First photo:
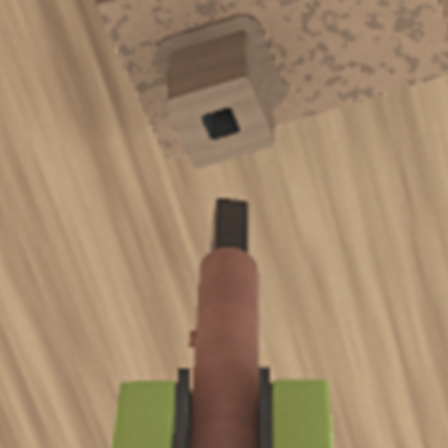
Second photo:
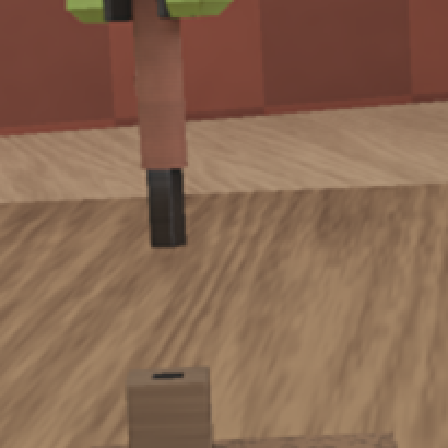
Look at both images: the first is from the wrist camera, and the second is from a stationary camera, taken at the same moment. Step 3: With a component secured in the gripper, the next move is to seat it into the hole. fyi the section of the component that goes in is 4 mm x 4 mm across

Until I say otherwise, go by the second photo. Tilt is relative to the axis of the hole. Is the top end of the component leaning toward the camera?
No
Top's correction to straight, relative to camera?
4° toward the camera.
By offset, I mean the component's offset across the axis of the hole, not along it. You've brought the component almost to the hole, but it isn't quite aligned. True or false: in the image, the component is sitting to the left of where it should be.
False
